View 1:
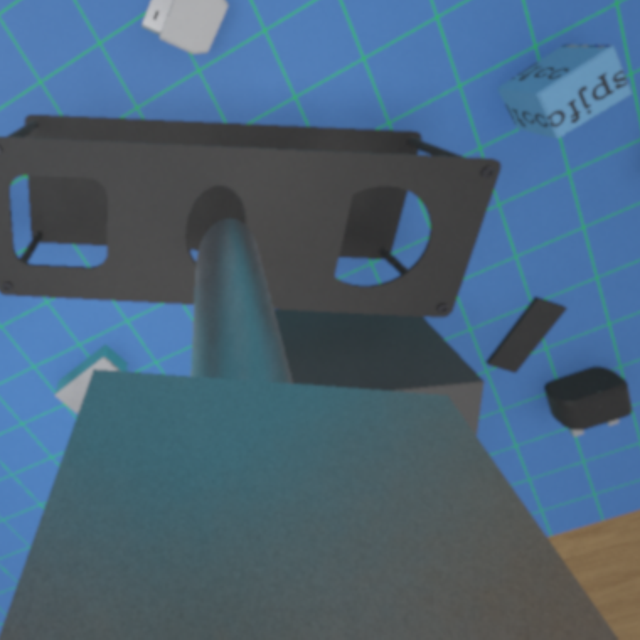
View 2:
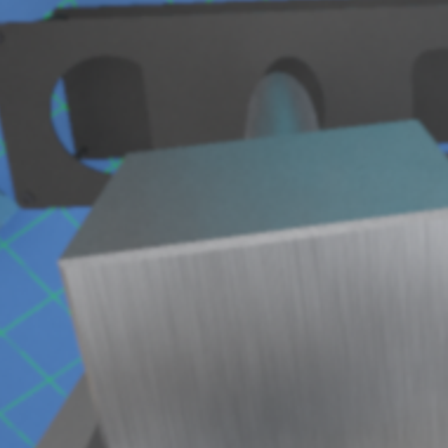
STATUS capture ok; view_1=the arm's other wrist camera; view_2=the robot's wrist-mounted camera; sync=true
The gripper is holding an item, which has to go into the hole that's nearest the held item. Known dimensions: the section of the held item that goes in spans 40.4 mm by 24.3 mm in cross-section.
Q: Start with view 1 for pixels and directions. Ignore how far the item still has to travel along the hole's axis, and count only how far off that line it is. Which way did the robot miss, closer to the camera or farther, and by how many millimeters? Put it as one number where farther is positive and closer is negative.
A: +1.8 mm
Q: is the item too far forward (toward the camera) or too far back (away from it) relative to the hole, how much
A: too far back, 1.8 mm
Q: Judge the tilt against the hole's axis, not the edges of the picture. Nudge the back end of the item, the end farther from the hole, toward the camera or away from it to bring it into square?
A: Away from it
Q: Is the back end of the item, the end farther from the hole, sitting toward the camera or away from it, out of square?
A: Toward the camera
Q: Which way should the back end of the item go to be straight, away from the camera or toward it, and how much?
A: Away from the camera, 3 degrees.
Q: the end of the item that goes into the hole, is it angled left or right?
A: right
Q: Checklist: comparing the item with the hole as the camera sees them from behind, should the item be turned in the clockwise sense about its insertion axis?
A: Yes
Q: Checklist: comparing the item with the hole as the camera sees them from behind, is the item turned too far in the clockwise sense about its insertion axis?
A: No
